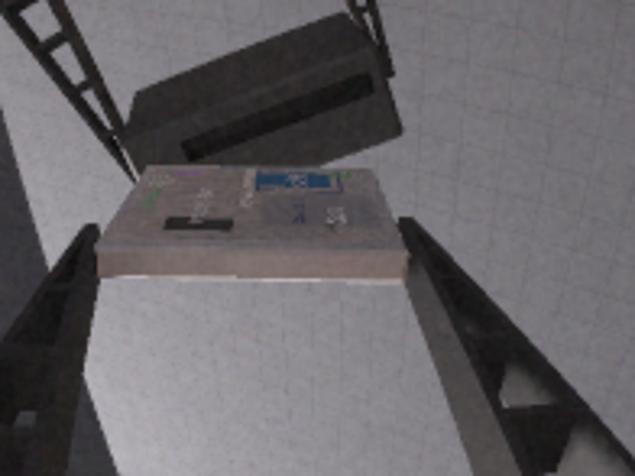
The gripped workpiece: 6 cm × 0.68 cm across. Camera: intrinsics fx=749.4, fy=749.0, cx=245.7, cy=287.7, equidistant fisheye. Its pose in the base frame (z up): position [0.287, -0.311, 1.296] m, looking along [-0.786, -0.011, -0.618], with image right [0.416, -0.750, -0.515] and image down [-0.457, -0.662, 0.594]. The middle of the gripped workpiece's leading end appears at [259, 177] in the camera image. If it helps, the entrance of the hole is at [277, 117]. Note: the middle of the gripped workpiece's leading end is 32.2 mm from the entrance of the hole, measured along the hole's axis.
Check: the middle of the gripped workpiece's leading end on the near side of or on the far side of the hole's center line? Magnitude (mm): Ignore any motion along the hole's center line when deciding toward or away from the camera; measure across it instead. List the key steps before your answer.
Leading end at [259, 177], hole at [277, 117]
Gap along the axis ≈ 32.2 mm
Pushed straight in, it lands at [252, 133]
Its miss has a component of 11.1 px to the far side
Scale that way ≈ 3.08 px/mm
Offset = 11.1 / 3.08 = 3.6 mm
Final answer: far side, 3.6 mm
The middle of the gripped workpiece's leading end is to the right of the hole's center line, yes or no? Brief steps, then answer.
Leading end at [259, 177], hole at [277, 117]
Gap along the axis ≈ 32.2 mm
Pushed straight in, it lands at [252, 133]
Its miss has a component of 27.5 px left
Scale that way ≈ 3.33 px/mm
Offset = 27.5 / 3.33 = 8.3 mm
Final answer: no
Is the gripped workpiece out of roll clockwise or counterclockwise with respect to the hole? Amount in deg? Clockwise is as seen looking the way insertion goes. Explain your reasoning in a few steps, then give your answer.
Across its leading end, its midline runs from [150, 176] to [369, 180]
Matched to the hole, that would run from [159, 214] to [363, 140]
So it's rolled about 21° clockwise
Final answer: clockwise, 21°
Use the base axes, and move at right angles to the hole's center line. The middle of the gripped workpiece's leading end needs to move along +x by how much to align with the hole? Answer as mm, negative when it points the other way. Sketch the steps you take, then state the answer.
Move right ≈ 8.3 mm, along [0.55, -0.61, -0.58]
Move to the far side ≈ -3.6 mm, along [-0.72, -0.69, 0.05]
x: 8.3 × 0.55 + -3.6 × -0.72 = 7.2 mm
Final answer: 7.2
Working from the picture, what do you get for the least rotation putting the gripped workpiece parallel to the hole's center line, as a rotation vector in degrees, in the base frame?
[8, -4, -6]
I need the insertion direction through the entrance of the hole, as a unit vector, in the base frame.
[-0.43, 0.39, -0.82]
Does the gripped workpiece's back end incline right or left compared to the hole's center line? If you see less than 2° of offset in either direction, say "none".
left
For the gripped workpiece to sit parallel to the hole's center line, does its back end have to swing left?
no
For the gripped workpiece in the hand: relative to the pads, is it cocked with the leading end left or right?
right
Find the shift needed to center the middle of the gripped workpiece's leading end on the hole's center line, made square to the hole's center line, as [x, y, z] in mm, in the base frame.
[7.1, -2.5, -4.9]
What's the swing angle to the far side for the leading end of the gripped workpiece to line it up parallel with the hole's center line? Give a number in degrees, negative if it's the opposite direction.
-10
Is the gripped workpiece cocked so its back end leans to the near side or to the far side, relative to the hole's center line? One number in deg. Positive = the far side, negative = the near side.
-10
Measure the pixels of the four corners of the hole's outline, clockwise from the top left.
[178, 142], [368, 70], [376, 93], [188, 163]
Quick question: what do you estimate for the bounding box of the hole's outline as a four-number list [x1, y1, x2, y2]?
[178, 70, 376, 163]
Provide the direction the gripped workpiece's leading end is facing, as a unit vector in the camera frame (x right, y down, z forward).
[0.05, -0.41, 0.91]
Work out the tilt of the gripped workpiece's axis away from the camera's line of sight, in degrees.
16°
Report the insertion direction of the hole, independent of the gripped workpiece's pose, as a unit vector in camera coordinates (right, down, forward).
[-0.05, -0.55, 0.84]
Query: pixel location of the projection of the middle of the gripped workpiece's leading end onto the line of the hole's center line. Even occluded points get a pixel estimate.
[288, 159]
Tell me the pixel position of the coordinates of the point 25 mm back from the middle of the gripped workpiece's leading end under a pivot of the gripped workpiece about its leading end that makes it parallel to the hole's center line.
[266, 222]
